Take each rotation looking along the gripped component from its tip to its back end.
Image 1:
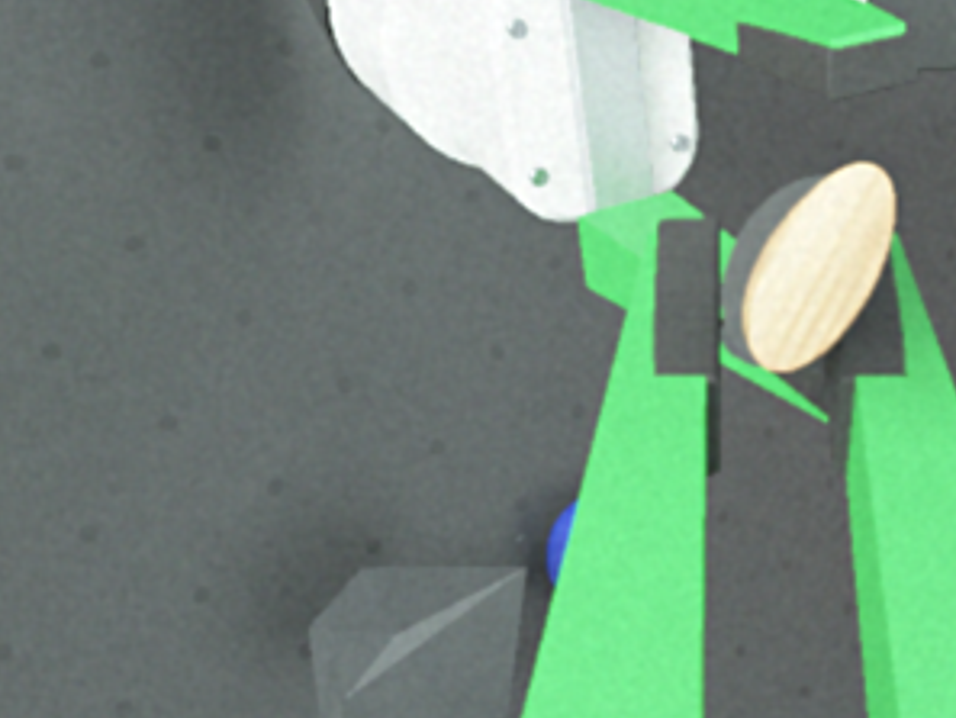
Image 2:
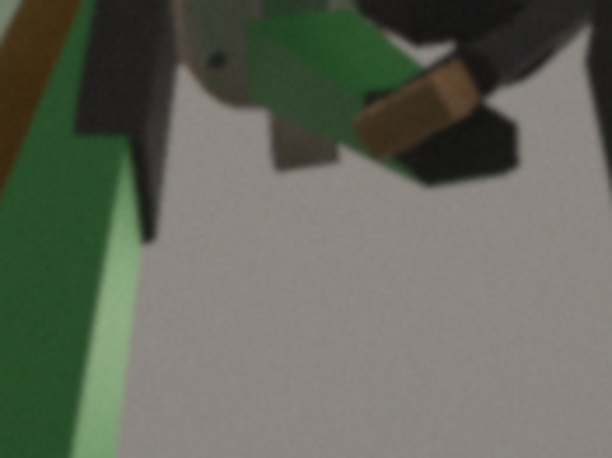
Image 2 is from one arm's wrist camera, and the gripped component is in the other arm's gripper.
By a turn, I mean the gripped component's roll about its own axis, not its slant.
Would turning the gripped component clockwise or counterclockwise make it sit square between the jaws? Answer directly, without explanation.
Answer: Clockwise

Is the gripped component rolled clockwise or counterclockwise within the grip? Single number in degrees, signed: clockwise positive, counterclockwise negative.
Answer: -29
